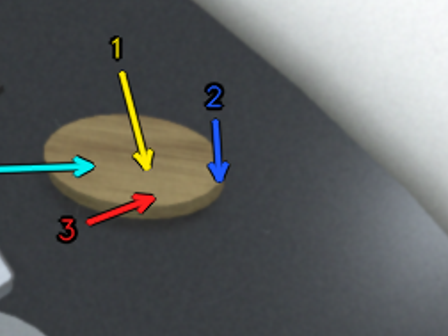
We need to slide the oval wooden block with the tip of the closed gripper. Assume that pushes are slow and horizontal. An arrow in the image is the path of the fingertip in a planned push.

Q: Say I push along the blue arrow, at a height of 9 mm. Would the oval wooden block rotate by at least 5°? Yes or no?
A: Yes

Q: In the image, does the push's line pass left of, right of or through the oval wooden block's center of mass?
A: Right of it
